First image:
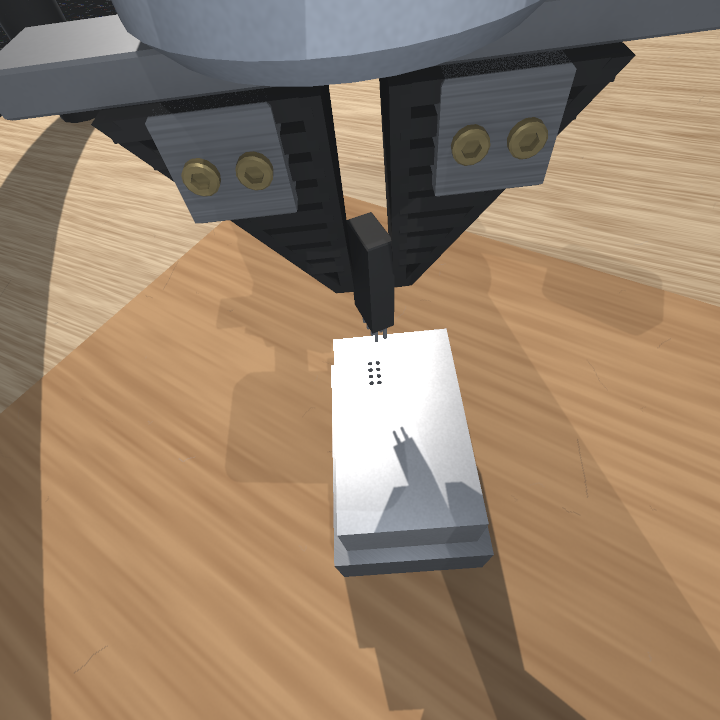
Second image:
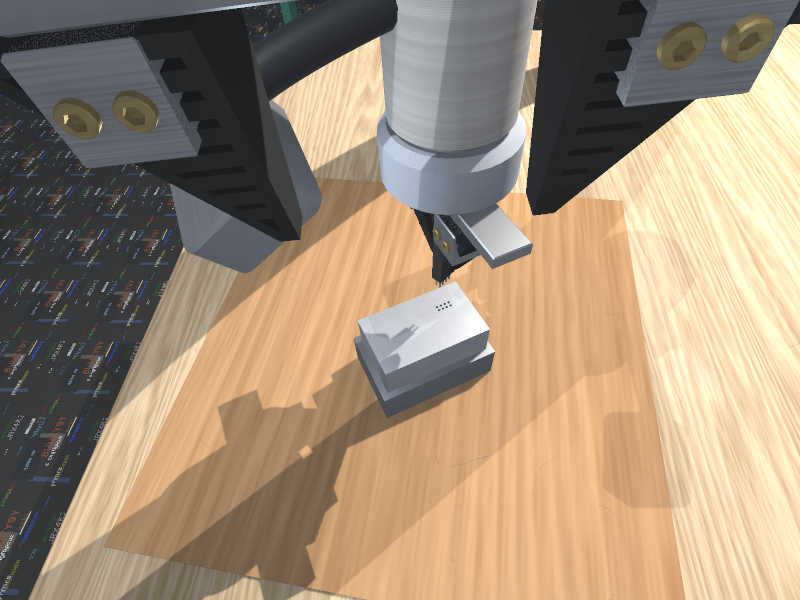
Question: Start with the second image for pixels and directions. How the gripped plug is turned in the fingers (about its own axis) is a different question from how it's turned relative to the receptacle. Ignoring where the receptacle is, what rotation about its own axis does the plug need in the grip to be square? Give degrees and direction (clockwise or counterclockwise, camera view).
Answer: 21° clockwise
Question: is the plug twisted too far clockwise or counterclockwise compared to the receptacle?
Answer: counterclockwise
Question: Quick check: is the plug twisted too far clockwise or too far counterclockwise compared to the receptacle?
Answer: counterclockwise
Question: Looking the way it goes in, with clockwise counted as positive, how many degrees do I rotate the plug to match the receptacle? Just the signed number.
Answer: +21
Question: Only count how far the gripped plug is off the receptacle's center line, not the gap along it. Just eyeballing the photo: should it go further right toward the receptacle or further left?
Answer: It should go further right.
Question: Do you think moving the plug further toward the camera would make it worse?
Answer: Yes
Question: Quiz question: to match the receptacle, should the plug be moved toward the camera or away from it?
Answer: Away from it
